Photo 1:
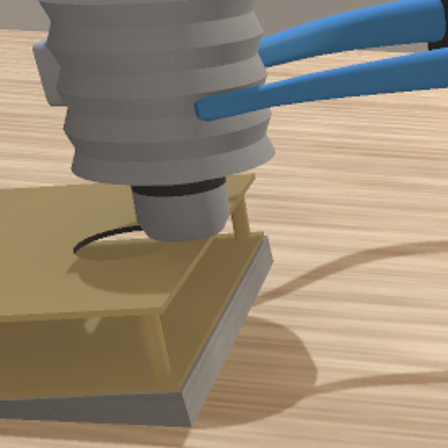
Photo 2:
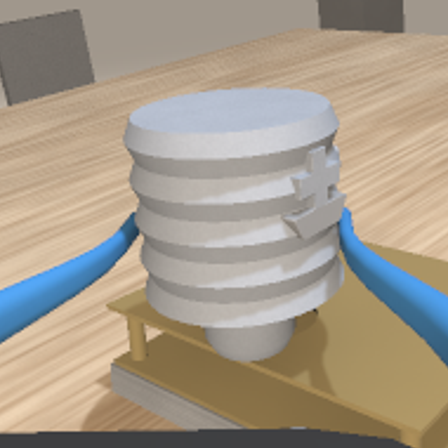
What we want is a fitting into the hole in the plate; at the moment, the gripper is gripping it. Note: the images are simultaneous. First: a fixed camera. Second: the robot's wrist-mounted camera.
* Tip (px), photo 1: [185, 229]
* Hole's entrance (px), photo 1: [127, 241]
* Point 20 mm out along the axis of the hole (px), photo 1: [109, 163]
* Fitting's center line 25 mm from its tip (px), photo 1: [171, 131]
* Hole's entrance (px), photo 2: [270, 315]
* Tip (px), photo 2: [251, 340]
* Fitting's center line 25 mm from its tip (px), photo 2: [243, 252]
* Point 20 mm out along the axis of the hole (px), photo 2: [266, 249]
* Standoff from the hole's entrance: 1 mm
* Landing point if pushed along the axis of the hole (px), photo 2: [251, 342]
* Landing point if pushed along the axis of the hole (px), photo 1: [186, 231]
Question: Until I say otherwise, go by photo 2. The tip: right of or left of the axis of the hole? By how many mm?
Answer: 5 mm left
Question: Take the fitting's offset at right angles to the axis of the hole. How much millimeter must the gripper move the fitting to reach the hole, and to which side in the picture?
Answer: 5 mm to the right
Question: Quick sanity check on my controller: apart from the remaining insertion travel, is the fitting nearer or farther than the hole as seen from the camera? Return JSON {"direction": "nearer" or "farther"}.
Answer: {"direction": "nearer"}
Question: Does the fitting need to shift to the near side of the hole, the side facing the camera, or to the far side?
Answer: far
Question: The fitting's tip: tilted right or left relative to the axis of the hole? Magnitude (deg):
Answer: 1° right
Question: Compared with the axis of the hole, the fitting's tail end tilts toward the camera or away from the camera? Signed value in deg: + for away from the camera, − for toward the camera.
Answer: -2
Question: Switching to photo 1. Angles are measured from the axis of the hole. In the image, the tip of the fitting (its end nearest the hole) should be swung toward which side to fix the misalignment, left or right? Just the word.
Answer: right
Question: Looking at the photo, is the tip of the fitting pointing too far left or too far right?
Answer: It's pointing too far left.
